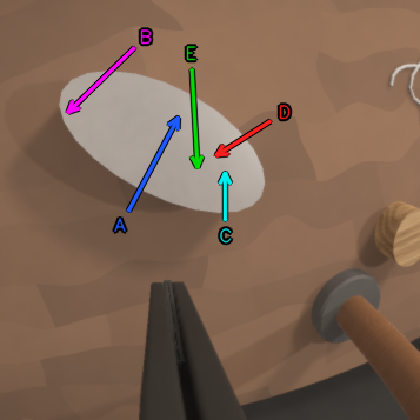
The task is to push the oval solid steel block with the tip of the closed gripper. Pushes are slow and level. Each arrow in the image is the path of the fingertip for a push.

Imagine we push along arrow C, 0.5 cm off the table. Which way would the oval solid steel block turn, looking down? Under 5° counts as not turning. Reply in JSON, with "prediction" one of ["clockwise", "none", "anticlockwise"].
{"prediction": "anticlockwise"}
